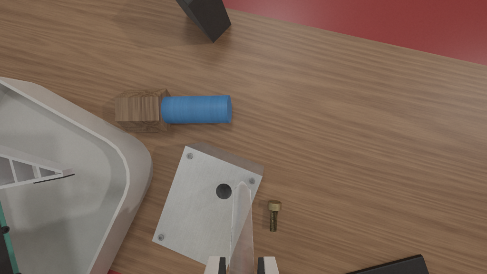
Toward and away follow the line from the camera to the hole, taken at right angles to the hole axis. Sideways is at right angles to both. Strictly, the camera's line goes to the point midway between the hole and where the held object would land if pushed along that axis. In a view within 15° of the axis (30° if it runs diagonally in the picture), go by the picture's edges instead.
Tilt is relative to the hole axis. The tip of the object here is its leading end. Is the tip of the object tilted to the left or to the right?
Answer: The tip is tilted to the left.
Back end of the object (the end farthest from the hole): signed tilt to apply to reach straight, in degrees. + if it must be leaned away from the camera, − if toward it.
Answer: -15°
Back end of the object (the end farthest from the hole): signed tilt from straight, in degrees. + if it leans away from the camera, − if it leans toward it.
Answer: 15°
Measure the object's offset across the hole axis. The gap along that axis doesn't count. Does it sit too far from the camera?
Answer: No.
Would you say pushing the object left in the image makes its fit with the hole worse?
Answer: No
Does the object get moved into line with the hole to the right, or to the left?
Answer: left
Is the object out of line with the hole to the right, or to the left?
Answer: right
